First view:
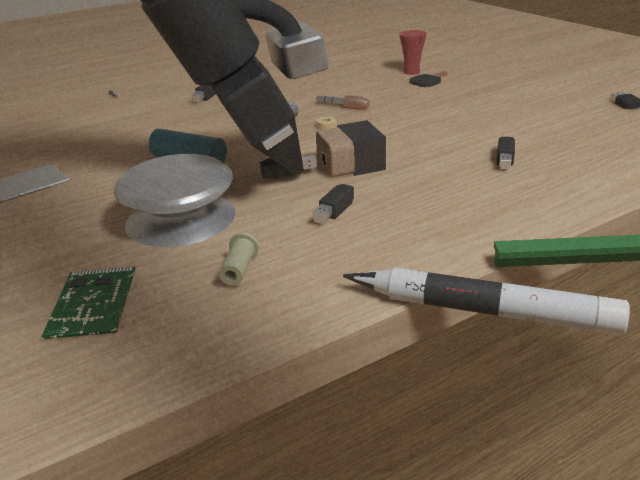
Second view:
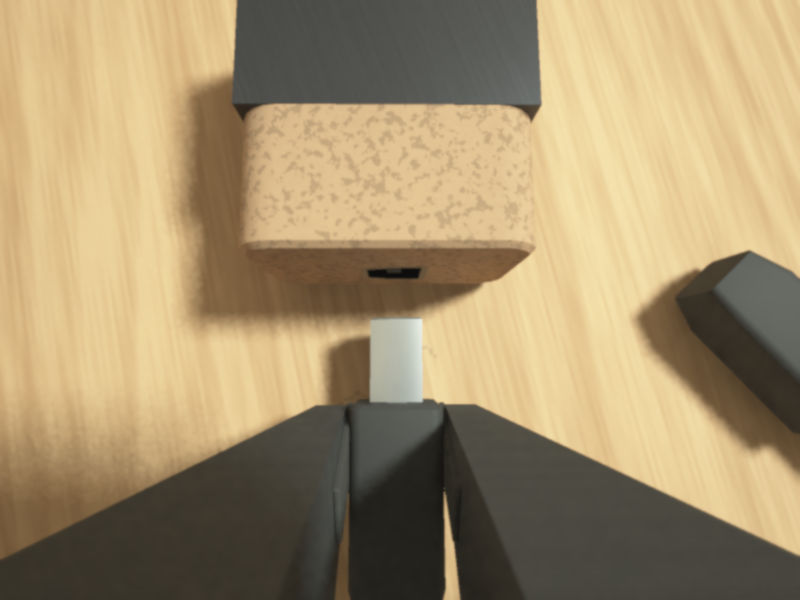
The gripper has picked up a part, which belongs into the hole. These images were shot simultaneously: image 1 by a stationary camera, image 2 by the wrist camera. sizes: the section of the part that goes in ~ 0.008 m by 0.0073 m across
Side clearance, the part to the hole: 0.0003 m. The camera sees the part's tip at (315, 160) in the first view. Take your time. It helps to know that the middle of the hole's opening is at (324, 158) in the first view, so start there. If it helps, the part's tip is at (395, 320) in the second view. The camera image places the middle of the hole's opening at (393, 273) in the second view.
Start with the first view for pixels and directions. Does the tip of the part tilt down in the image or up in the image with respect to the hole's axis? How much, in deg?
0°

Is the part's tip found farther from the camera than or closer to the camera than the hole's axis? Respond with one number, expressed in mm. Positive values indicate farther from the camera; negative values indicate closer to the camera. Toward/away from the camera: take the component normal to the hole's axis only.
-0.2
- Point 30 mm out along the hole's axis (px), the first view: (285, 165)
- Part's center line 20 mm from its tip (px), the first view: (289, 165)
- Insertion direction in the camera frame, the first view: [0.95, -0.20, 0.24]
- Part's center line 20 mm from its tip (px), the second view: (396, 458)
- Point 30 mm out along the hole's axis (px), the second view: (394, 479)
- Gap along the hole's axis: 7.1 mm
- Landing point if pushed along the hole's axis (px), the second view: (395, 273)
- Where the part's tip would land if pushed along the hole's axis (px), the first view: (324, 158)
